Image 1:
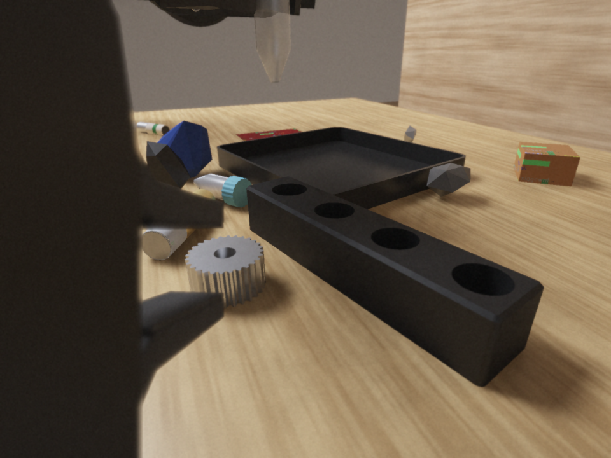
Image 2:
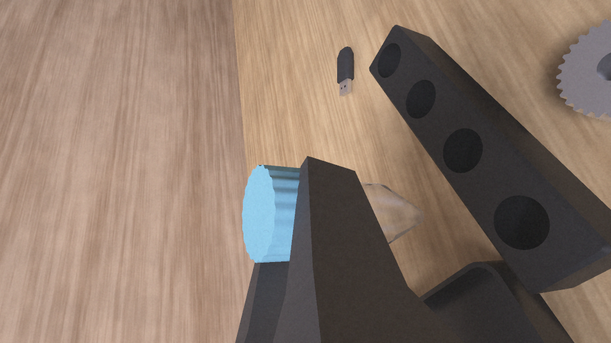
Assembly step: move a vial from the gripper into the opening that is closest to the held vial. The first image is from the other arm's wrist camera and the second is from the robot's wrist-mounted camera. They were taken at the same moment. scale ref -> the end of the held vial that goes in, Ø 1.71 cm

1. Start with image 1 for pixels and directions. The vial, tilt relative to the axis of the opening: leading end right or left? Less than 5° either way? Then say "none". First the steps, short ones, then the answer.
Leading end at (275, 82)
30 mm back along its center line: (271, 15)
If it were straight, that would be at (271, 15)
The difference has a component of 0.0 px left
At about 2.09 px/mm, that's 0.0 / 2.09 = 0.0 mm
Its back end leans asin(0.0 / 30) = 0° that way
Answer: none

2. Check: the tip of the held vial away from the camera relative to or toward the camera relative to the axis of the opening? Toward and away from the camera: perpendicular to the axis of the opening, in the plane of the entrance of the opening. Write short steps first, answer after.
Image 1: leading end at (275, 82), opening at (289, 189)
Image 2: leading end at (418, 216), opening at (519, 222)
Let g be the gap along the axis, d the offset away from image 1's camera, and s the offset to the right in image 1
s ≈ -5.5 mm
In image 1 it looks 55.2 mm out along the axis: 0.94 g + 0.34 d = 55.2
In image 2 it looks -1.4 mm across the axis (down is positive): 1.0 d + 0.04 s = -1.4
Solving: g = 59.2 mm, d = -1.2 mm
Answer: toward

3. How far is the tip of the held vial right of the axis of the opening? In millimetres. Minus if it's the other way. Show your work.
Leading end at (275, 82), opening at (289, 189)
Gap along the axis ≈ 59.1 mm
Pushed straight in, it lands at (280, 190)
Its miss has a component of 9.4 px left
Scale that way ≈ 1.71 px/mm
Offset = 9.4 / 1.71 = 5.5 mm
Answer: -5.5
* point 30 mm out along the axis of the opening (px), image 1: (287, 138)
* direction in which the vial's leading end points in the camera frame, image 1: [0.01, 0.90, 0.43]
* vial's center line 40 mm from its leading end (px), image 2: (293, 213)
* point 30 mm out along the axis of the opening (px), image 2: (468, 221)
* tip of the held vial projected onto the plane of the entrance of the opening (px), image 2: (534, 218)
